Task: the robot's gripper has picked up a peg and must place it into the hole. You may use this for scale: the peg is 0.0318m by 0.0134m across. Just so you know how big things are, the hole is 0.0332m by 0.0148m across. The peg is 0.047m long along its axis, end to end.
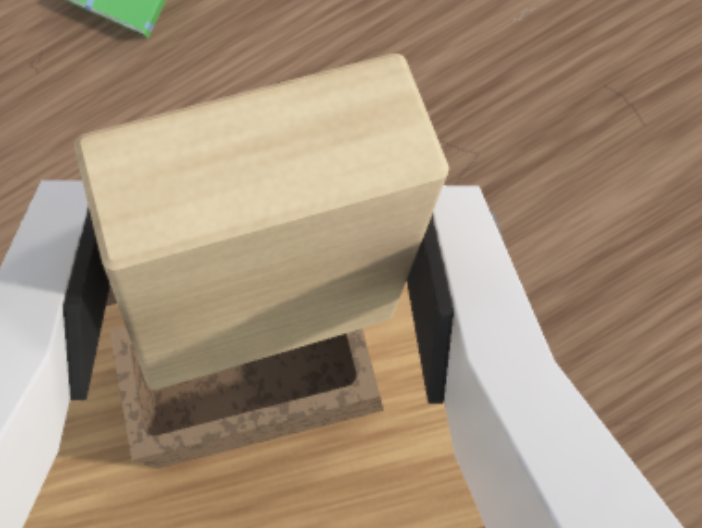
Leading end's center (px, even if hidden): (259, 305)
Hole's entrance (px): (241, 362)
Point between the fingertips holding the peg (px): (260, 227)
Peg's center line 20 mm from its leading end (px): (259, 253)
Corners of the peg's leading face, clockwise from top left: (129, 294), (358, 229), (388, 316), (153, 386)
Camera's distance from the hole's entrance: 18.0 cm
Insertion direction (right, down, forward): [0.11, 0.37, 0.92]
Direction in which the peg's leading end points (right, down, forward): [-0.03, 0.45, 0.89]
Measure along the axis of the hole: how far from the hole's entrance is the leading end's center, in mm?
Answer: Unclear from nearly end-on: probably 18 to 37 mm. A look from the side would settle it.
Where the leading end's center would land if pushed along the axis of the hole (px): (287, 350)
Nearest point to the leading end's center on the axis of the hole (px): (203, 320)
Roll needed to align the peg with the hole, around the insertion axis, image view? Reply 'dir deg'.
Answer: cw 4
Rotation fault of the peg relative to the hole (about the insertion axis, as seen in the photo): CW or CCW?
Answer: CCW
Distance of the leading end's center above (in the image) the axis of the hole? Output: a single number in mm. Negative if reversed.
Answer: 2
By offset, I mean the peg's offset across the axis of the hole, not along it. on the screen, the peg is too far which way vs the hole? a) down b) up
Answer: b
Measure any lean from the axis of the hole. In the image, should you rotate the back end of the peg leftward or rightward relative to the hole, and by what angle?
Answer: Leftward, 8°
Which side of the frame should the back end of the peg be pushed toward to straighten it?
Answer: Left
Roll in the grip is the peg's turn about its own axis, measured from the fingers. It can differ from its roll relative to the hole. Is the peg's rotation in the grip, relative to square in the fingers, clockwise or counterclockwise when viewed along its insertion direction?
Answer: Counterclockwise
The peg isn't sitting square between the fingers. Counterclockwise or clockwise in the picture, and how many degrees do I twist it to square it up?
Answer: Clockwise, 17°
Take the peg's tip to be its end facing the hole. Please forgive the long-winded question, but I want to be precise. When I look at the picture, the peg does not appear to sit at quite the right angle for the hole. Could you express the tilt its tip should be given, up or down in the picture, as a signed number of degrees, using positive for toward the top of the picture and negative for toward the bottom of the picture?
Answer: +5°
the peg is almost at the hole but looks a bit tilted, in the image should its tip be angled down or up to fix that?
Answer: its tip should be angled up.
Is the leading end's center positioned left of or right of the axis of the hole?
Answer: Right
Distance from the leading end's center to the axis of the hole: 7 mm
